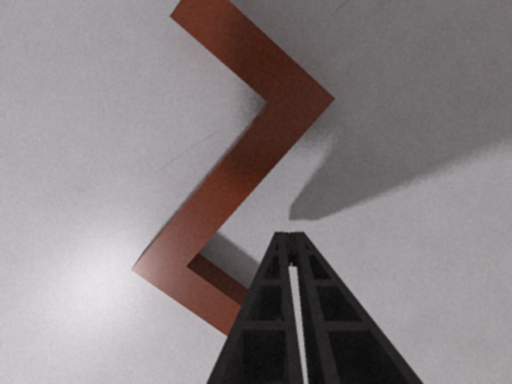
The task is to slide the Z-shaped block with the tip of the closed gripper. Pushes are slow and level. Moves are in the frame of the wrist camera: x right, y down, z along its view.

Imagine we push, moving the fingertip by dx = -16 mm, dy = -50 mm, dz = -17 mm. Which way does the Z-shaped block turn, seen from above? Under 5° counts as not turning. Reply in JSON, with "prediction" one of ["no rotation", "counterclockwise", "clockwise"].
{"prediction": "counterclockwise"}

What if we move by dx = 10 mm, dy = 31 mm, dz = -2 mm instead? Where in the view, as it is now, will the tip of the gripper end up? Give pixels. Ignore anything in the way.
[315, 317]
